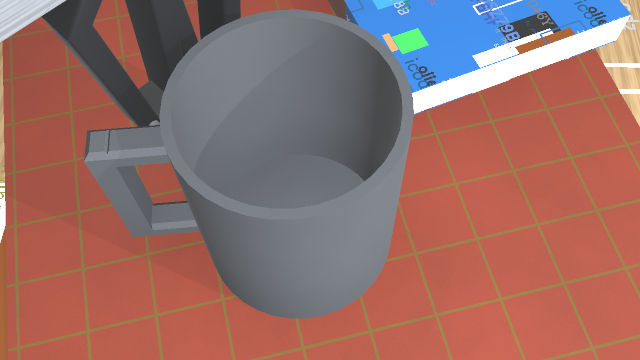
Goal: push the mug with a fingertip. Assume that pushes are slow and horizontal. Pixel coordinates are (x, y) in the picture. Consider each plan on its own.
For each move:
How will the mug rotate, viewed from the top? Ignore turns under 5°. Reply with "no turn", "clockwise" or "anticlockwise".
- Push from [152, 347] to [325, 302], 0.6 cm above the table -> anticlockwise
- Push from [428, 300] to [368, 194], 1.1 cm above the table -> anticlockwise
